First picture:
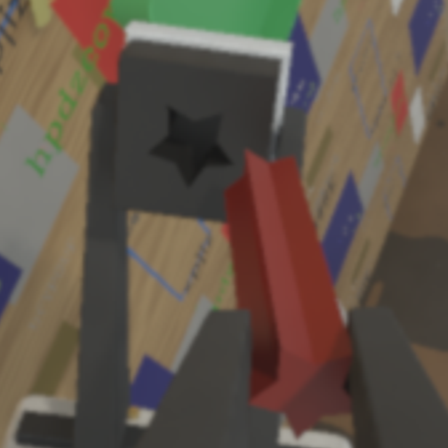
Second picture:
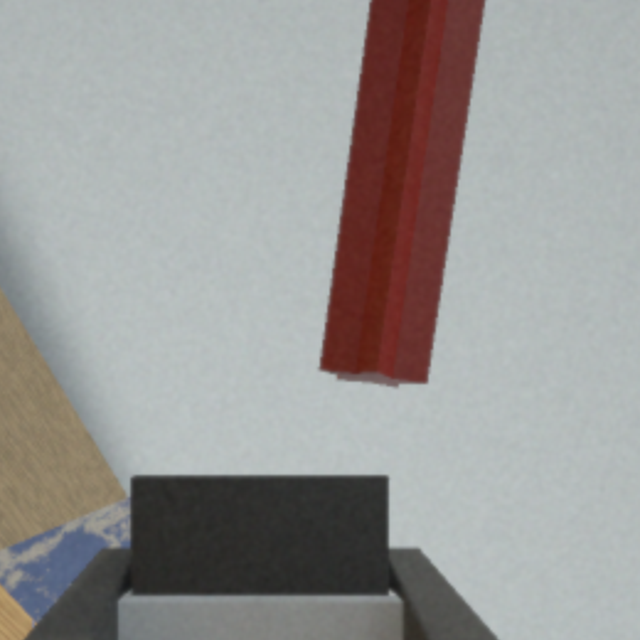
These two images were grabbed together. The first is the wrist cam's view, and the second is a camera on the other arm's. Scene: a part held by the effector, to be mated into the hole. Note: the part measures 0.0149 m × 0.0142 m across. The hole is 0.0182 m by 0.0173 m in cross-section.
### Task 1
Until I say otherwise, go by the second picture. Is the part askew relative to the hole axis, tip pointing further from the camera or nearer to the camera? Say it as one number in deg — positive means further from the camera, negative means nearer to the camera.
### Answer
0
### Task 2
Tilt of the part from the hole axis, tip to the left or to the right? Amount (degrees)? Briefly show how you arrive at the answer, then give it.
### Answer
Tip at (371, 379)
30 mm back along its center line: (403, 157)
If it were straight, that would be at (373, 156)
The difference has a component of 30.2 px to the right
At about 7.42 px/mm, that's 30.2 / 7.42 = 4.1 mm
Its tail end leans asin(4.1 / 30) = 8° that way, so its tip points to the left
Final answer: 8° left
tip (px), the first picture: (264, 183)
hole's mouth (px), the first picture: (191, 145)
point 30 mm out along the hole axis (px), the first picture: (170, 201)
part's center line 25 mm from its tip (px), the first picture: (276, 241)
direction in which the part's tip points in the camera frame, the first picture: [-0.08, -0.50, 0.86]
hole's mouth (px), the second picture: (259, 475)
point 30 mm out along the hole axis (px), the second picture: (258, 259)
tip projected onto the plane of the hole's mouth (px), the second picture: (370, 475)
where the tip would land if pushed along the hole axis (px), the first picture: (267, 160)
